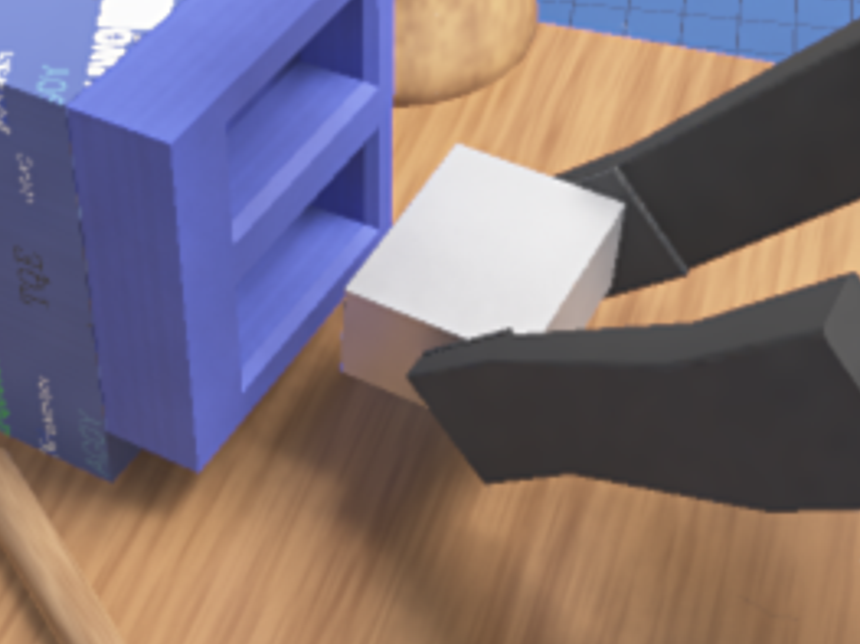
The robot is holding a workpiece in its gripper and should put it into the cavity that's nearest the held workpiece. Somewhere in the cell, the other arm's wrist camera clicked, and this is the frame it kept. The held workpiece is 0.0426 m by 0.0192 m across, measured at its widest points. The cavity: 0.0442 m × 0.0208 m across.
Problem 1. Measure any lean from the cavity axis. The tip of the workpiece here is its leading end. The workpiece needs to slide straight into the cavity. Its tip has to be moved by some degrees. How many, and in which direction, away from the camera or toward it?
4 degrees, away from the camera.

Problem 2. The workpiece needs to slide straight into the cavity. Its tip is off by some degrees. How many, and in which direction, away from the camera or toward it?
4 degrees, toward the camera.

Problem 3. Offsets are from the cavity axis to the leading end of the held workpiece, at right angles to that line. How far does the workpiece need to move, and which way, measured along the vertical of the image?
5.5 mm toward the bottom
